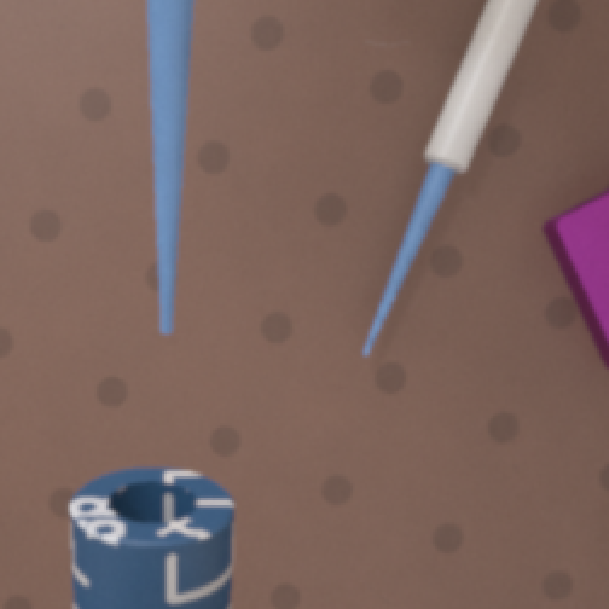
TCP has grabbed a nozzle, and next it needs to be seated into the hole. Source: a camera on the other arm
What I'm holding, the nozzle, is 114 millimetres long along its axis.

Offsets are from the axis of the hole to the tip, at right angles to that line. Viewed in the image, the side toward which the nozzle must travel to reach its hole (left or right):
Left
